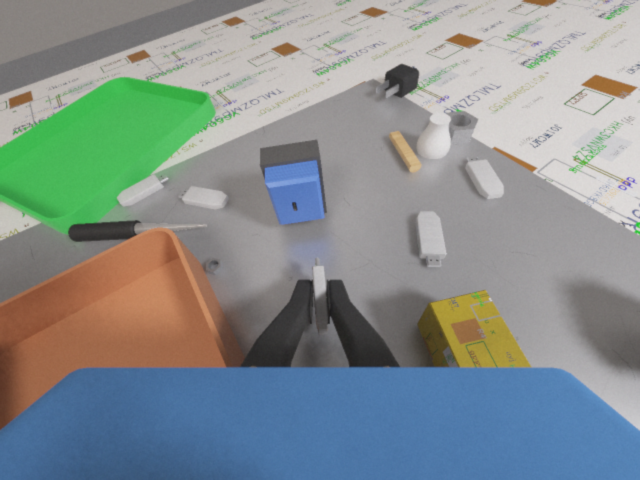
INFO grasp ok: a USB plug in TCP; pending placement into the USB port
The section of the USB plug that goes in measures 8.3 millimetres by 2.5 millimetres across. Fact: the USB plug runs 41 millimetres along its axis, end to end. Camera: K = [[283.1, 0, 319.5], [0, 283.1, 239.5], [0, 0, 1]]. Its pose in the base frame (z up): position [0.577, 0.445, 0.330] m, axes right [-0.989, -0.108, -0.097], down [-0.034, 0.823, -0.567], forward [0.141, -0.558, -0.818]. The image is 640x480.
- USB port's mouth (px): [294, 206]
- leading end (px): [317, 260]
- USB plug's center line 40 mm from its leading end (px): [322, 329]
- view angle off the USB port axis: 48 degrees
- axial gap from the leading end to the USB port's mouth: 34.5 mm
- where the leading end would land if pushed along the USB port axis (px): [311, 216]
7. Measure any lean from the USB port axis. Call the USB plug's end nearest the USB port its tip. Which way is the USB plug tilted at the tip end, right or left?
Right
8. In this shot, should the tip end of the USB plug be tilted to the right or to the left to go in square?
It should be tilted to the left.
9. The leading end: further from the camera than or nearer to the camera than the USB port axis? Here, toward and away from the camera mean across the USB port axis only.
further
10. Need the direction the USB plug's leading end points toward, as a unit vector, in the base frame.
[0.18, -0.98, 0.02]
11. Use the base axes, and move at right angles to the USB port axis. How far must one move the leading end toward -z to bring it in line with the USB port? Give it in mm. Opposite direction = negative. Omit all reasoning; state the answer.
-11.5
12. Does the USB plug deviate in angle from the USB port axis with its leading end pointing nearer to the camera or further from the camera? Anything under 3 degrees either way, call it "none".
none
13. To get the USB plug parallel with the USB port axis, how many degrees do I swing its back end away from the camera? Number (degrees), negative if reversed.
-1
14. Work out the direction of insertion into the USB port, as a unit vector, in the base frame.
[0.22, -0.98, 0.00]
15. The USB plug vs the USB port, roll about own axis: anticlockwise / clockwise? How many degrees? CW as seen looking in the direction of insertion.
clockwise, 5 degrees
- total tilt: 2 degrees
